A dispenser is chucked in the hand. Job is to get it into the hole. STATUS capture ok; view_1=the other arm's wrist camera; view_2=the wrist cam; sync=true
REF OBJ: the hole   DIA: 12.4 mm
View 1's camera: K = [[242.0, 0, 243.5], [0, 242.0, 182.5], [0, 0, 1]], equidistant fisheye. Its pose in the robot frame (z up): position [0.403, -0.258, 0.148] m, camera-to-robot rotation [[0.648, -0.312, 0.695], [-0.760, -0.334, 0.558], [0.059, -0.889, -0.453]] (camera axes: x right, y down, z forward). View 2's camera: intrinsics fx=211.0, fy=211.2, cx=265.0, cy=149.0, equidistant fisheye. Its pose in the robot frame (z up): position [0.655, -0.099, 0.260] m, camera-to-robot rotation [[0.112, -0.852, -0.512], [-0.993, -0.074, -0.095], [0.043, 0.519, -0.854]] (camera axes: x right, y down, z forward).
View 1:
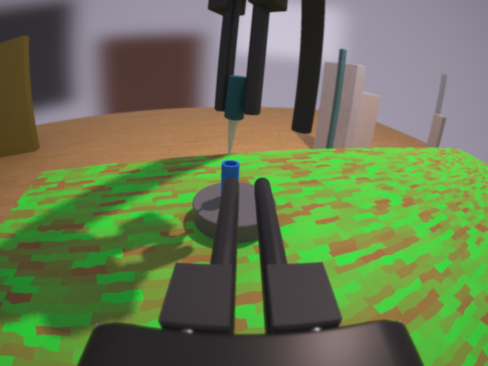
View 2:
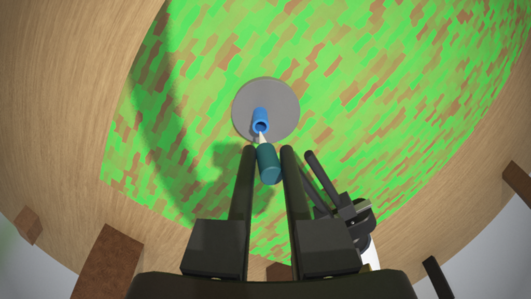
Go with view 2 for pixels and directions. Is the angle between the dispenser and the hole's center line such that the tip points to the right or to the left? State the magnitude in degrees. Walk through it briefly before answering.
Tip at (260, 132)
50 mm back along its center line: (267, 159)
If it were straight, that would be at (261, 159)
The difference has a component of 6.0 px to the right
At about 1.22 px/mm, that's 6.0 / 1.22 = 4.9 mm
Its back end leans asin(4.9 / 50) = 6° that way, so its tip points to the left
So: 6° left
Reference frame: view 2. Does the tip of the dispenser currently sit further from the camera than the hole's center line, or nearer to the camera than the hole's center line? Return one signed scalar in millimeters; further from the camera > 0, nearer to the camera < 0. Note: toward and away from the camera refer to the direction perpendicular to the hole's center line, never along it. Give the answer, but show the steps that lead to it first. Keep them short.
View 2: tip at (260, 132), hole at (260, 126)
View 1: tip at (228, 155), hole at (230, 163)
Let g be the gap along the axis, d the offset away from view 2's camera, and s the offset to the right in view 2
s ≈ -1.0 mm
In view 2 it looks 5.3 mm out along the axis: 0.43 g + 0.91 d = 5.3
In view 1 it looks 7.6 mm out along the axis: 0.92 g - 0.32 d - 0.21 s = 7.6
Solving: g = 8.6 mm, d = 1.7 mm
So: 1.7
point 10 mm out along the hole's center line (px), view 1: (231, 153)
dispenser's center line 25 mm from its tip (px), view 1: (232, 130)
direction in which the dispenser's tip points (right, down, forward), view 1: [-0.14, 0.86, 0.50]
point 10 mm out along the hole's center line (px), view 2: (261, 131)
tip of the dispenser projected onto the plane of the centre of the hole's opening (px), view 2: (259, 128)
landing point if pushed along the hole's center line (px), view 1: (228, 163)
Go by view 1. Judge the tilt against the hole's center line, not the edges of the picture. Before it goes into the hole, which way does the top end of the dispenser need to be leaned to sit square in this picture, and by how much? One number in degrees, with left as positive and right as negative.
5°
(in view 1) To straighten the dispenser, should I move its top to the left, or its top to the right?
Top to the left
